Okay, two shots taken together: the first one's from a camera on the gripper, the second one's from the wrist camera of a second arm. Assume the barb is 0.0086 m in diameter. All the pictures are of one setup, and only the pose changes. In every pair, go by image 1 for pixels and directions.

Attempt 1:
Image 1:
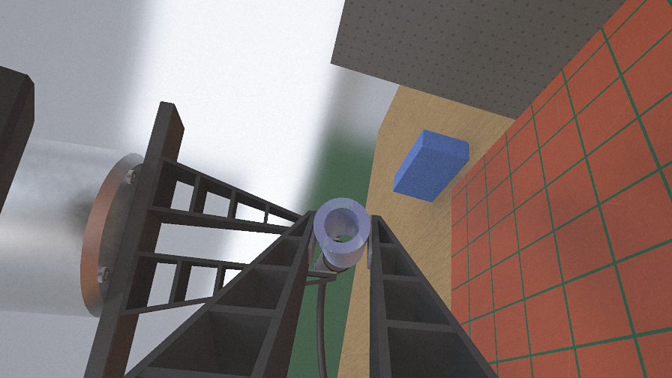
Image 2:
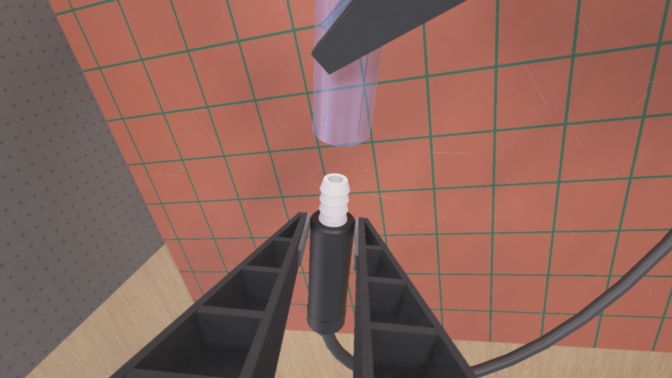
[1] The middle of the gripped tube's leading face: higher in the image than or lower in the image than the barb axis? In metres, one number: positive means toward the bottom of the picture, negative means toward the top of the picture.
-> 0.000
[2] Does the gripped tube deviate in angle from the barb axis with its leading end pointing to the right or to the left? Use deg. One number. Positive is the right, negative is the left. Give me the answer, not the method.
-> 10
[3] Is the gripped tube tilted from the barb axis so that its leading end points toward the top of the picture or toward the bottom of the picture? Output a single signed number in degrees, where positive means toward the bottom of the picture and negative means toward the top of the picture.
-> 0

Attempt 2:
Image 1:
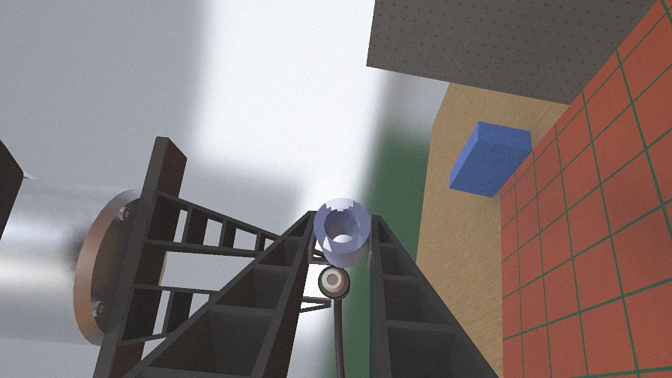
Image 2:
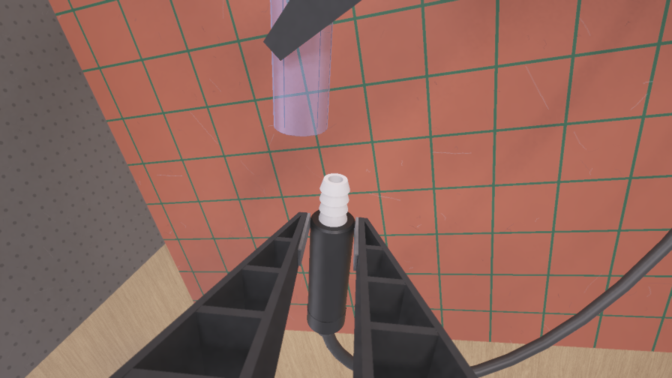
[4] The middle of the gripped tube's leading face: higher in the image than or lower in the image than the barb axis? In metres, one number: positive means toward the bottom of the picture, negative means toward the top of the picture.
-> -0.010
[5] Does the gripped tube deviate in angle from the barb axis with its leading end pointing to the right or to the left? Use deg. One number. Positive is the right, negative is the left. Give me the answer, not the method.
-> 0
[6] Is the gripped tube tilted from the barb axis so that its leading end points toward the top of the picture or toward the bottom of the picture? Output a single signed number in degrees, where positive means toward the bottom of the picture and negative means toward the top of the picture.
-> 0

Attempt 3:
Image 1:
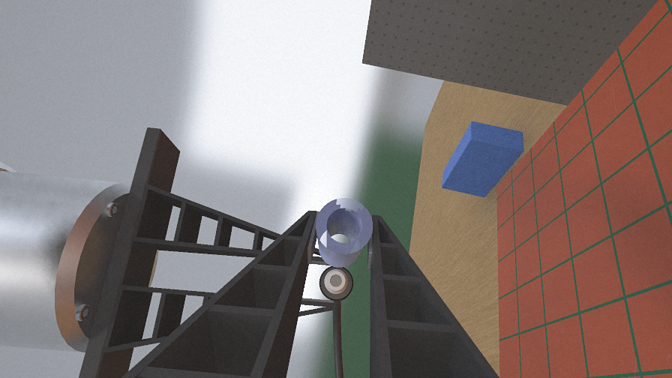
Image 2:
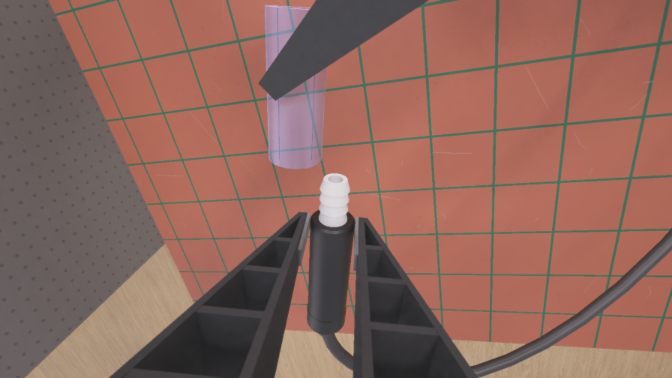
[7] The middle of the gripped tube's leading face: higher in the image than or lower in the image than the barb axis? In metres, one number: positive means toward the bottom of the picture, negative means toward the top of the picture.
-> -0.011
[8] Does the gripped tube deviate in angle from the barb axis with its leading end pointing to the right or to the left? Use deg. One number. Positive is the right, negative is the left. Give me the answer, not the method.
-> -2
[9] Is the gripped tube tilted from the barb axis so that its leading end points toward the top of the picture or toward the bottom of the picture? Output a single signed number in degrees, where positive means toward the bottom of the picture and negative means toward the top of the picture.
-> 0

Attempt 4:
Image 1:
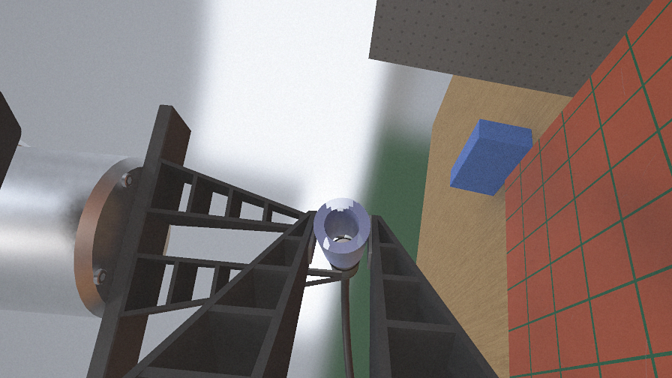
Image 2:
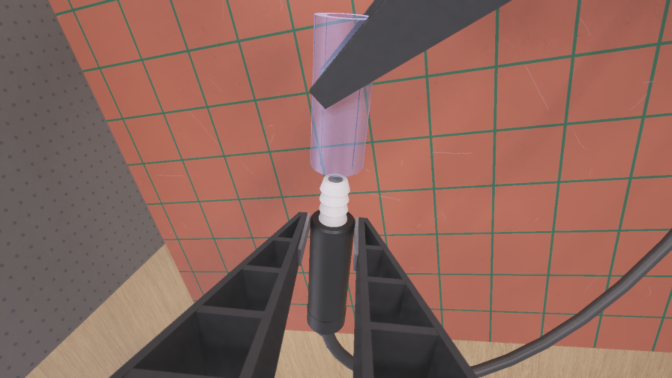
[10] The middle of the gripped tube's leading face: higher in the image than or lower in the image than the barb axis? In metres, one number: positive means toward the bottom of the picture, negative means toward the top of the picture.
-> 0.000
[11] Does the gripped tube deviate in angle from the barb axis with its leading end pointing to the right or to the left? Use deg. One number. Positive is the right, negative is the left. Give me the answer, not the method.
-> 0
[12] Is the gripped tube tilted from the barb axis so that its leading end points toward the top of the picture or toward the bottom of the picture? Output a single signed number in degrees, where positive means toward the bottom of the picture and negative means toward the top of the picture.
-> 0

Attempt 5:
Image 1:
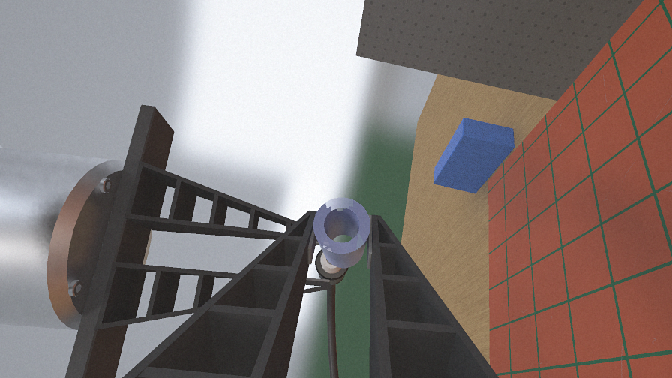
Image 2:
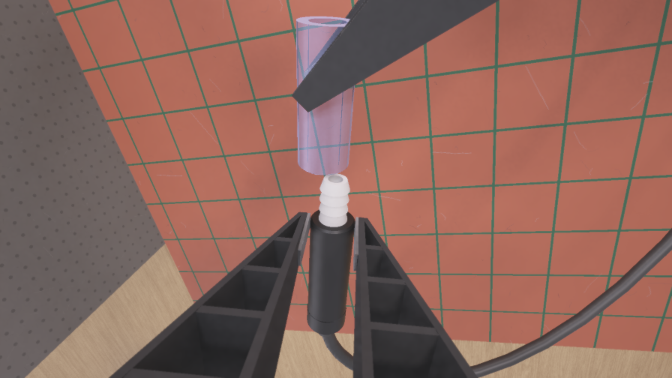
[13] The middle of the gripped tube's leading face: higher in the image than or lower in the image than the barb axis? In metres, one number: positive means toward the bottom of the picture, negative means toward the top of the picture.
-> -0.004
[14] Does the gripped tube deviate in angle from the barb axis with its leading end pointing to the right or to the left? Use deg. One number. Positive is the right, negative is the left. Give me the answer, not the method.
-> 3
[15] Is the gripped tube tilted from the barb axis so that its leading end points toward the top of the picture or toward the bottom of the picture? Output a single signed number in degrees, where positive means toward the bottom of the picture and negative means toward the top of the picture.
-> 1

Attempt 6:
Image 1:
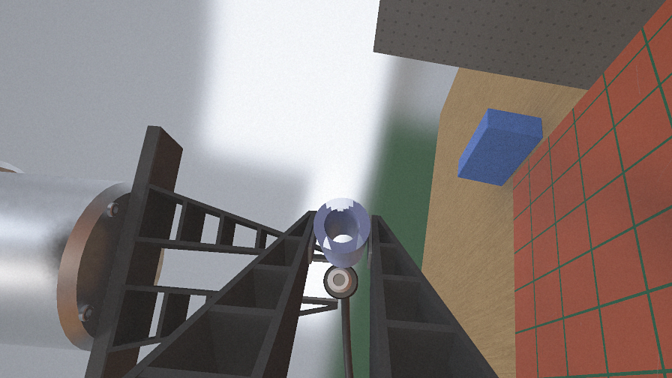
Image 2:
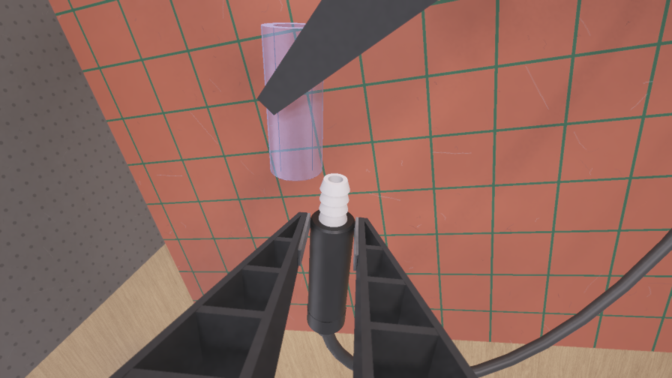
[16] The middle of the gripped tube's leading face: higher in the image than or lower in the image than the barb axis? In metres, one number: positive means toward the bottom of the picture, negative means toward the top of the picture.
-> -0.011
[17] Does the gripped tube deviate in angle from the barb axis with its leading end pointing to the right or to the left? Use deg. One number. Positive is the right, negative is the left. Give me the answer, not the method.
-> -1
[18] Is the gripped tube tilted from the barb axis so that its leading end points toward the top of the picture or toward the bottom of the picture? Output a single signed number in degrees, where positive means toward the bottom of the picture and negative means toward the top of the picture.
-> 2
